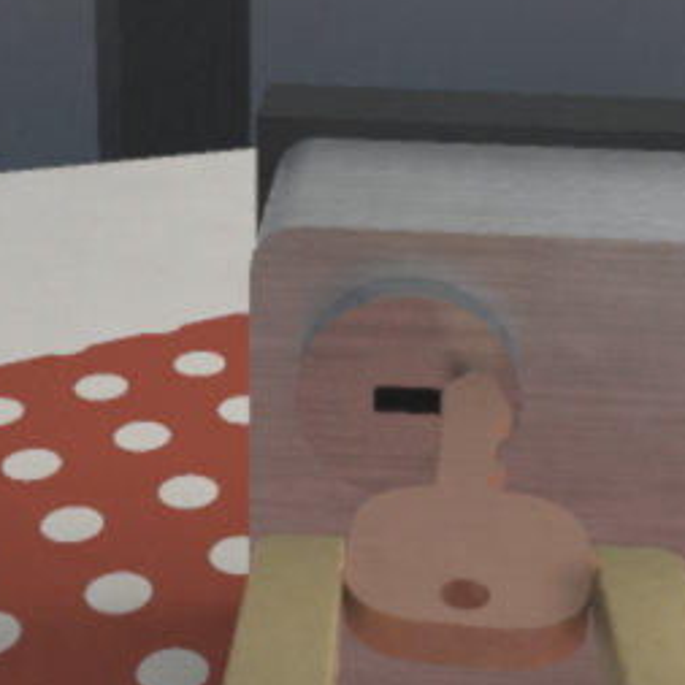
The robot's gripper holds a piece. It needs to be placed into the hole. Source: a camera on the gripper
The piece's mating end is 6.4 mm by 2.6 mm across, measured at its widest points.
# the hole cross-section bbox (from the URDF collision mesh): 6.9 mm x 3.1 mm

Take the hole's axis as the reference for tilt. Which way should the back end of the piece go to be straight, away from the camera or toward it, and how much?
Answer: Away from the camera, 2 degrees.

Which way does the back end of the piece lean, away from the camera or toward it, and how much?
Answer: Toward the camera, 2 degrees.

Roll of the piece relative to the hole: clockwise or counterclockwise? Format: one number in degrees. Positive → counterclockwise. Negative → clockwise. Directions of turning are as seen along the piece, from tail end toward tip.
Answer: 0

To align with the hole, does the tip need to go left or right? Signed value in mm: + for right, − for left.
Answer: -7.5

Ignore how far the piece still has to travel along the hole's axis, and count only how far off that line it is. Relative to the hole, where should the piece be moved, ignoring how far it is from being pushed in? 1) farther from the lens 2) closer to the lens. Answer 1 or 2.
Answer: 1

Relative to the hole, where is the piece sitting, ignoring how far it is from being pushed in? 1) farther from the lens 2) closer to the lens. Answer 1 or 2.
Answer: 2
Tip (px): (481,383)
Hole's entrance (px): (407,400)
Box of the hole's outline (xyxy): [373, 385, 442, 414]
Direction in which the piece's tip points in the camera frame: [0.11, -0.26, 0.96]
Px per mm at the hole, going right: 9.8
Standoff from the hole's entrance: 0.2 mm
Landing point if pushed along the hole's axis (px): (481,382)
